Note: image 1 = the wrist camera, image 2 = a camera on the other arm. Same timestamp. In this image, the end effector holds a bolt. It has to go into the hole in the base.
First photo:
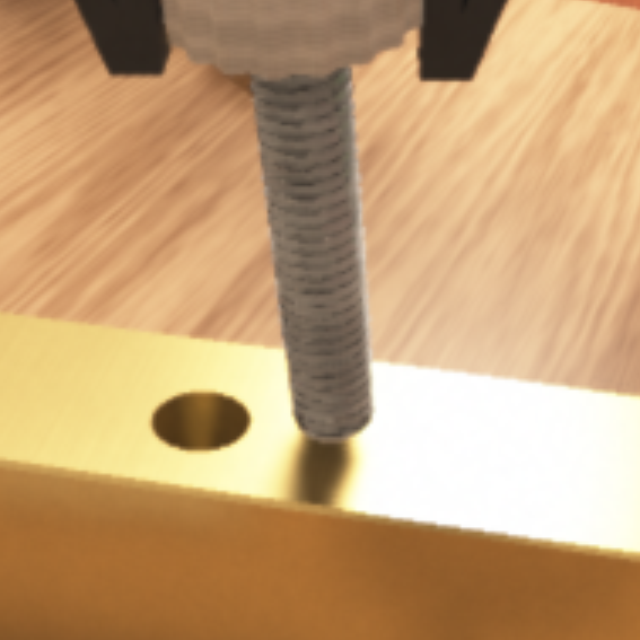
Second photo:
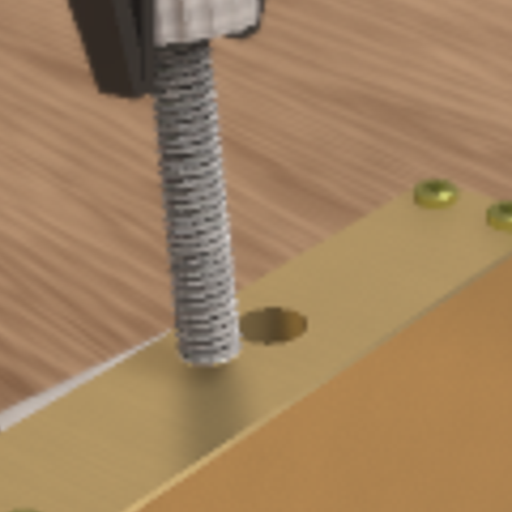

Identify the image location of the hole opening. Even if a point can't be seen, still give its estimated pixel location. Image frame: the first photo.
(201, 420)

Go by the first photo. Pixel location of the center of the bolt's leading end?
(334, 414)

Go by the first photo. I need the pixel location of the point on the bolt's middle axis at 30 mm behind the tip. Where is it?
(307, 139)

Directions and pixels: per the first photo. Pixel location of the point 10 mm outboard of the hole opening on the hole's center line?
(198, 333)

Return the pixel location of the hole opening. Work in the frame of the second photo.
(270, 325)

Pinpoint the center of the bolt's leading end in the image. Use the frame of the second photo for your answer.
(209, 354)

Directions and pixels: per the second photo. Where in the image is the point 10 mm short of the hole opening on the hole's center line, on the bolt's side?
(267, 255)

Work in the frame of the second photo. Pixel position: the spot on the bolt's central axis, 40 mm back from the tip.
(177, 32)

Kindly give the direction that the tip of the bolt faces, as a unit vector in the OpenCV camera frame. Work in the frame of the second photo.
[0.08, 0.96, 0.26]

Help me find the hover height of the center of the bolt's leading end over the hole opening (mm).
2 mm

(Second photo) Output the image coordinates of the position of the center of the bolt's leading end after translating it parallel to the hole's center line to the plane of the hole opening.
(210, 369)

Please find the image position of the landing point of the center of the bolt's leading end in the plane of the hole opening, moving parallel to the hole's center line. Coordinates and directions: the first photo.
(333, 432)

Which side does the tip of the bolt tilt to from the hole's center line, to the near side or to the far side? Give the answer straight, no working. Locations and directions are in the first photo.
far side

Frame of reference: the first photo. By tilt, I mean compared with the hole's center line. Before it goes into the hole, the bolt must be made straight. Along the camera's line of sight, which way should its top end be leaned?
Away from the camera

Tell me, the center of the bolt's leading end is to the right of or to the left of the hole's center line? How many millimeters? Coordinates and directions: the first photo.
right, 12 mm

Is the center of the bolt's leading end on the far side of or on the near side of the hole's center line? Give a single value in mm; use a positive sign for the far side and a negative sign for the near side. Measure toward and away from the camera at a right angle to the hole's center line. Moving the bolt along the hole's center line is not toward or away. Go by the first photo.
-2

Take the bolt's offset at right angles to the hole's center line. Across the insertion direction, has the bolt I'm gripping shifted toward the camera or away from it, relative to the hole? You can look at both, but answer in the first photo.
It has shifted toward the camera.
